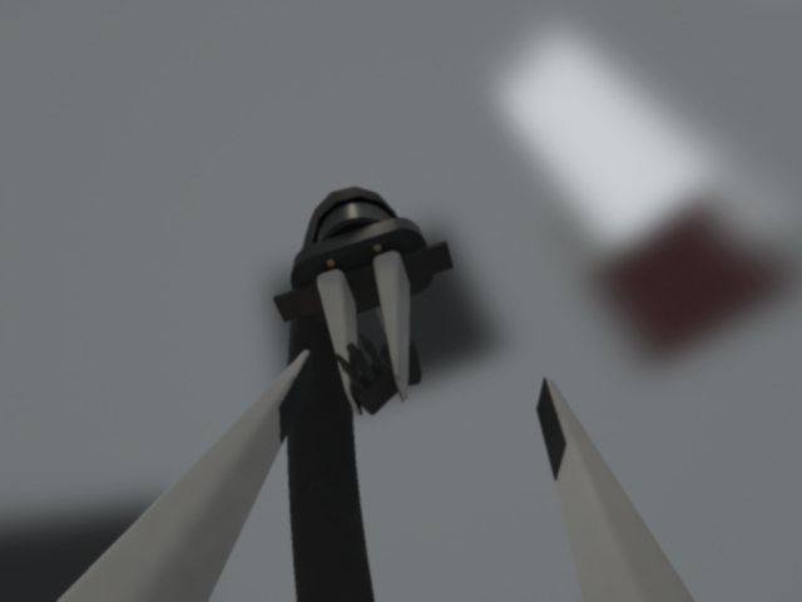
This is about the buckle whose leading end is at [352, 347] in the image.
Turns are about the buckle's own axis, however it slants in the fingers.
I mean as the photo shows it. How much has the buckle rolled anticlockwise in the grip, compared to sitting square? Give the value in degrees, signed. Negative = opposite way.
31
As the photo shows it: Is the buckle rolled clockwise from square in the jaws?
No
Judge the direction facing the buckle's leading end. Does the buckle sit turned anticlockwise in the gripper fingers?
Yes
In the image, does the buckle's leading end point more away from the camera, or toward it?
Toward
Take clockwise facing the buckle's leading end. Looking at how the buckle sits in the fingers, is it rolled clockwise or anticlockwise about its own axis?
Anticlockwise
